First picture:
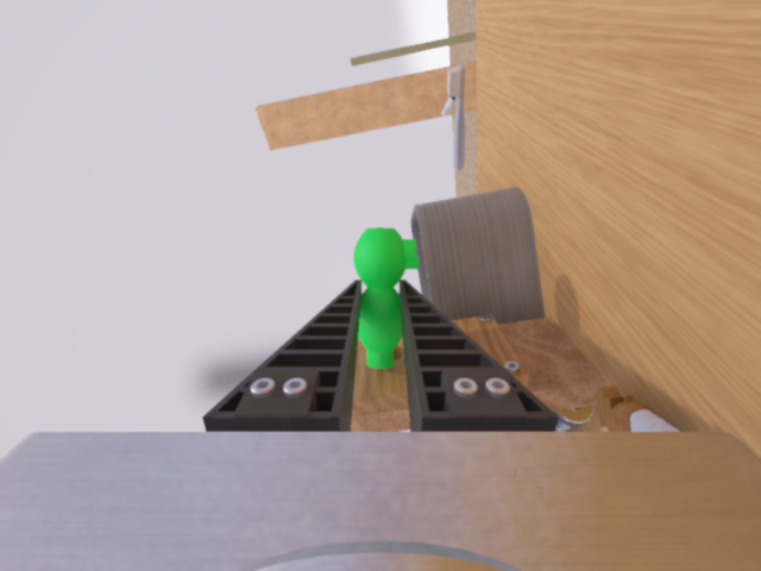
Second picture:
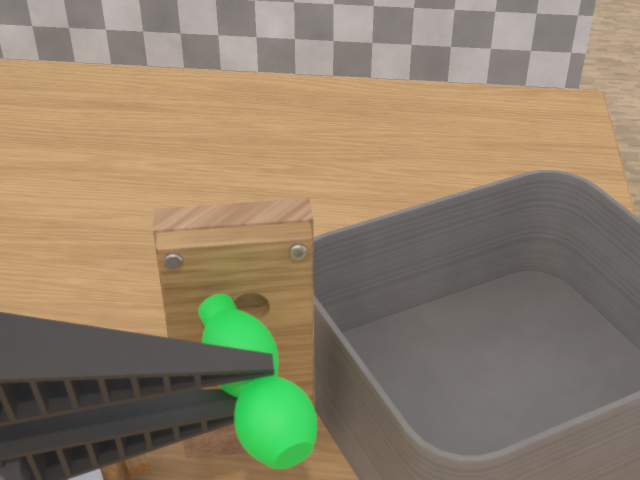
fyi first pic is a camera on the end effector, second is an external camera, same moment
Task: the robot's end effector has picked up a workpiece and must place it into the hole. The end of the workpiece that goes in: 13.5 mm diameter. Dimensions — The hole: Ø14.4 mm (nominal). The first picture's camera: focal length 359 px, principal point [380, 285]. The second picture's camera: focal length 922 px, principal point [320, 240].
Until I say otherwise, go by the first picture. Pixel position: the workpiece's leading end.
[380, 364]

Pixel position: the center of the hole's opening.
[391, 352]

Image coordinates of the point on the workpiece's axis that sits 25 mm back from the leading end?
[380, 316]

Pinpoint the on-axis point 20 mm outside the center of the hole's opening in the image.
[384, 321]

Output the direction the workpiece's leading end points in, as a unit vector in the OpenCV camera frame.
[0.00, 1.00, 0.08]

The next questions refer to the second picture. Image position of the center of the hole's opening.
[250, 307]

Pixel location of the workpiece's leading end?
[214, 305]

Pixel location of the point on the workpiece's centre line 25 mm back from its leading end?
[241, 356]

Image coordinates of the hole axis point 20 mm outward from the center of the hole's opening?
[253, 344]

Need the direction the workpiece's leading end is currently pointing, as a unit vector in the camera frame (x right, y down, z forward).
[-0.45, -0.68, 0.58]

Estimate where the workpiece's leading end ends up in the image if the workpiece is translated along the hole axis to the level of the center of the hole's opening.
[214, 299]

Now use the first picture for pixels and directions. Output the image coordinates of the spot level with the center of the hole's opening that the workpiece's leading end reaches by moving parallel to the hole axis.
[381, 369]

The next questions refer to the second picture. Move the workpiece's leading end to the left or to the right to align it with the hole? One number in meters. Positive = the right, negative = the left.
0.0134

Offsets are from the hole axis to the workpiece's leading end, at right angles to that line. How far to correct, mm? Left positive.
-13.4 mm

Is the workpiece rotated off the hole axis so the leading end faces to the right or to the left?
left

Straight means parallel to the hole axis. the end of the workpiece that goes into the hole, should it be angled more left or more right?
right

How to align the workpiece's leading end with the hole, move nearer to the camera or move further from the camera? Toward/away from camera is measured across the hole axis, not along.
further

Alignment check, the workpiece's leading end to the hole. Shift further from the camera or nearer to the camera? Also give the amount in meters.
0.0053 m further

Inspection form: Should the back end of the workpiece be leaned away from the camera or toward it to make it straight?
The back end should be leaned 10° toward the camera.

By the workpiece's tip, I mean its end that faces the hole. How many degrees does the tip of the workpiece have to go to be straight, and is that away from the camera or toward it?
10°, away from the camera
